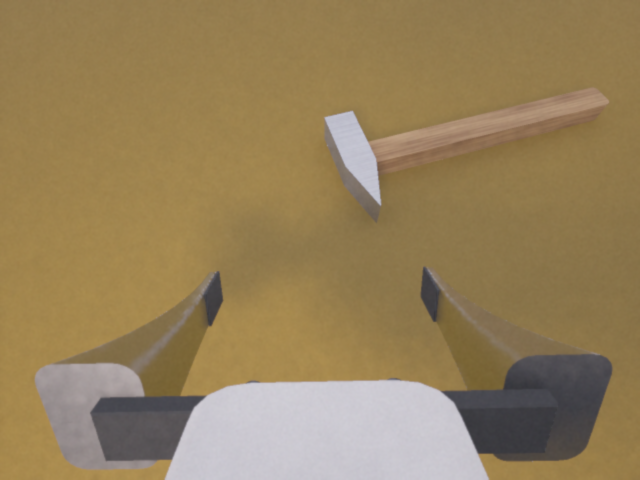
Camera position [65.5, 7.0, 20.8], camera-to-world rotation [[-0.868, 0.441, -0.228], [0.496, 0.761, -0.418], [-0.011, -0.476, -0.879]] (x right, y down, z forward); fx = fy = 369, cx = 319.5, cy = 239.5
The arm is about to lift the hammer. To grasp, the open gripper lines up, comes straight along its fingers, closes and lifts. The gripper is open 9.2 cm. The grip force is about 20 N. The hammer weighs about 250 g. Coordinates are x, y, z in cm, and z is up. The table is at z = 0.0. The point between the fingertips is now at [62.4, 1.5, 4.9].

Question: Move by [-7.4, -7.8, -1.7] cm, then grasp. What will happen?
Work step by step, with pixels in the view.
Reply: Open fingertips: [288, 140] and [433, 137]
Their height above the table: 3.2 cm
Way in: clear.
Between the pads: nothing. They close 0.7 cm to the side of it.
Answer: The fingers miss it, and close on air.
